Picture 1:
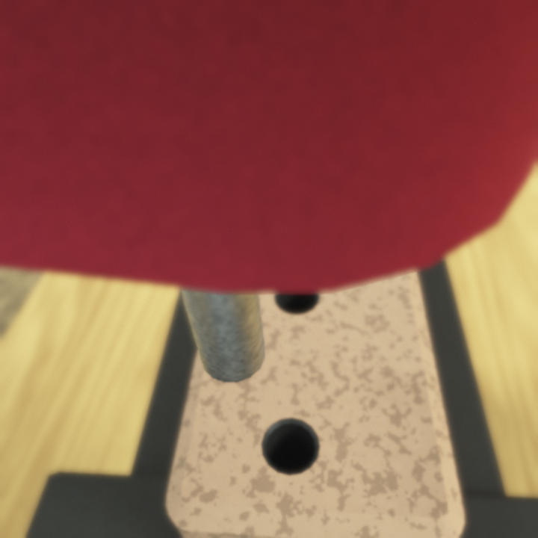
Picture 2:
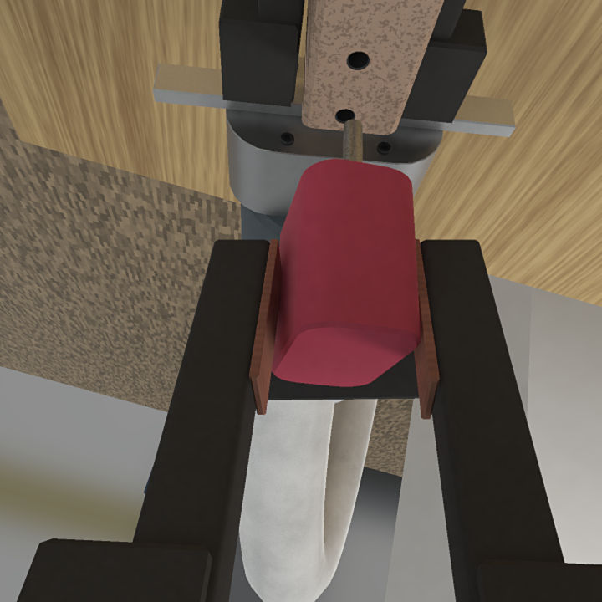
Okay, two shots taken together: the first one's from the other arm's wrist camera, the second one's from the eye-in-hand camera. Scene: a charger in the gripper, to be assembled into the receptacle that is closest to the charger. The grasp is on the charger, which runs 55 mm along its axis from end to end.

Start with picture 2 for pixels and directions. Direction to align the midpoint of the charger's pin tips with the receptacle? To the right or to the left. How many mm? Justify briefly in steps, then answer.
Leading end at [341, 150], receptacle at [351, 90]
Gap along the axis ≈ 18.4 mm
Pushed straight in, it lands at [342, 95]
Its miss has a component of 9.0 px to the left
Scale that way ≈ 3.8 px/mm
Offset = 9.0 / 3.8 = 2.4 mm
=> 2.4 mm right
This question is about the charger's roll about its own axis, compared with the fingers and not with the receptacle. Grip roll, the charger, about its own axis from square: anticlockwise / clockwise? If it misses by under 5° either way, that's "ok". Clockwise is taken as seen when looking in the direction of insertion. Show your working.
Across its leading end, its midline runs from [333, 148] to [349, 151]
Square in the fingers, that would run from [333, 150] to [349, 150]
So it's rolled about 16° clockwise
=> Clockwise
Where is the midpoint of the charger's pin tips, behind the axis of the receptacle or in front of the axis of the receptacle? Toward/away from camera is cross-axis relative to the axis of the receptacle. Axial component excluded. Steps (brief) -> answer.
Picture 2: leading end at [341, 150], receptacle at [351, 90]
Picture 1: leading end at [262, 259], receptacle at [294, 361]
Let g be the gap along the axis, d the offset away from picture 2's camera, and s the offset to the right in picture 2
s ≈ -2.4 mm
In picture 2 it looks 14.0 mm out along the axis: 0.7 g + 0.72 d + 0.01 s = 14.0
In picture 1 it looks 8.2 mm out along the axis: 0.54 g - 0.84 d + 0.08 s = 8.2
Solving: g = 18.2 mm, d = 1.7 mm
=> Behind
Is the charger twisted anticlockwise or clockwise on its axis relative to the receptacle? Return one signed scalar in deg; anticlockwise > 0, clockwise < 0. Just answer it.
-7
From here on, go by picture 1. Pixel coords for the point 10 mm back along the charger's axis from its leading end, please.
[252, 154]
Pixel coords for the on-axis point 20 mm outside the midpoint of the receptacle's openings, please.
[288, 228]
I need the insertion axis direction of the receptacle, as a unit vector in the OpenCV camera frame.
[0.06, 0.70, 0.72]
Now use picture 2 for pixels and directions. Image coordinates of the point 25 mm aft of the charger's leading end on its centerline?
[340, 236]
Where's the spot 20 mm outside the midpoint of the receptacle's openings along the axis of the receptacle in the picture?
[351, 150]
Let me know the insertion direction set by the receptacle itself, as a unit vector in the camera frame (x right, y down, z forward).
[0.04, -0.91, 0.42]
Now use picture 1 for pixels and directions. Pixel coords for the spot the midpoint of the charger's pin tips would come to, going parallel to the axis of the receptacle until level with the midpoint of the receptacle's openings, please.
[274, 377]
